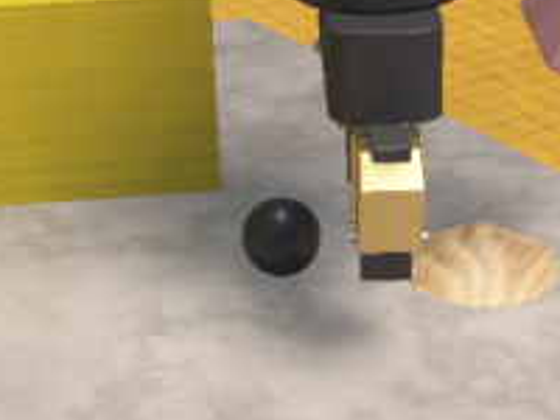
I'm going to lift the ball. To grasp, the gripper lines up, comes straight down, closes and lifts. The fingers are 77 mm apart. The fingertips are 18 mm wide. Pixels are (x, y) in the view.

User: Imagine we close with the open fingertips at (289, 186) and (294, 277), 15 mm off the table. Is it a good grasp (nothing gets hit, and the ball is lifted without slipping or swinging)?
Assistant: Yes
